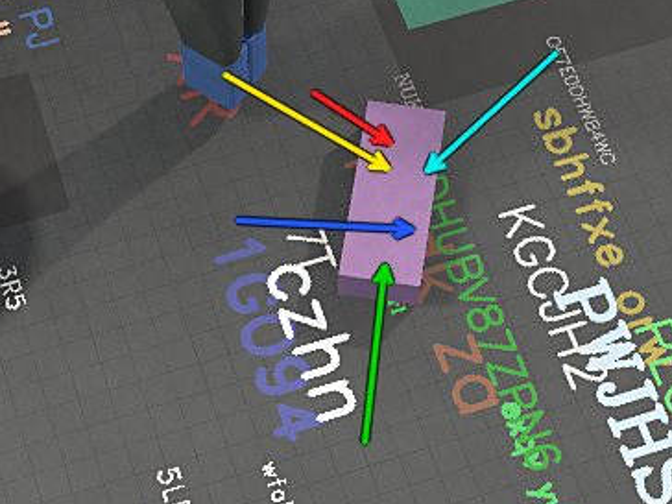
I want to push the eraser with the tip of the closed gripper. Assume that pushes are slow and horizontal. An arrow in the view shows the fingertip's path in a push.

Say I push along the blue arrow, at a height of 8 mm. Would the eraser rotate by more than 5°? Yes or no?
Yes
